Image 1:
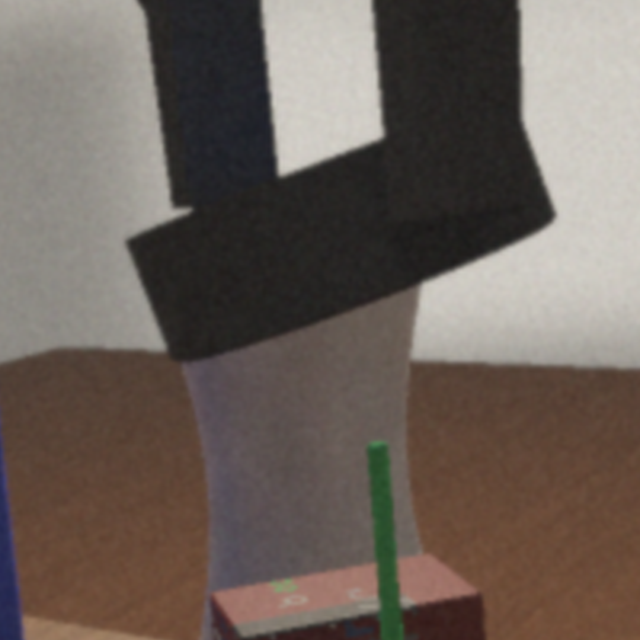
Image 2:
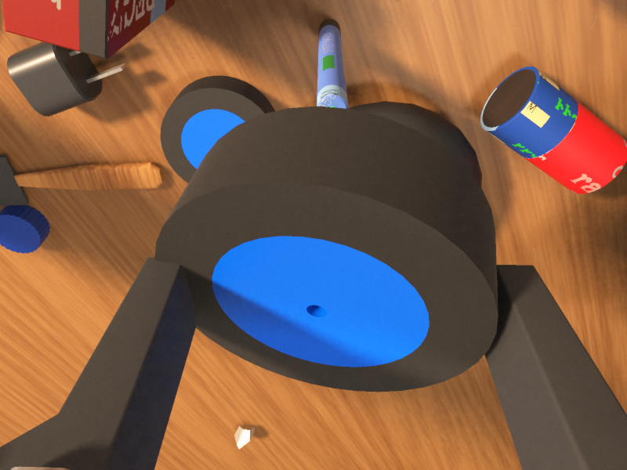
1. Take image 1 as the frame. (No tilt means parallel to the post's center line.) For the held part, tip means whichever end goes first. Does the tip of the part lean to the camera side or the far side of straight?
It leans to the camera side, by 4.0°.
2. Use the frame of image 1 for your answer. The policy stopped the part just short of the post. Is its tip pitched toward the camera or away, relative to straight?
Its tip is pitched toward the camera.
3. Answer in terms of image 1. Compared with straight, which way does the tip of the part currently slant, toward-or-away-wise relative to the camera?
Toward the camera
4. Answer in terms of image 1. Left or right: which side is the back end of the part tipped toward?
Left
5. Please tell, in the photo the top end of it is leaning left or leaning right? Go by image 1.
left
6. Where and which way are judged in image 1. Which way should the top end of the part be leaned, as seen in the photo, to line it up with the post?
Right
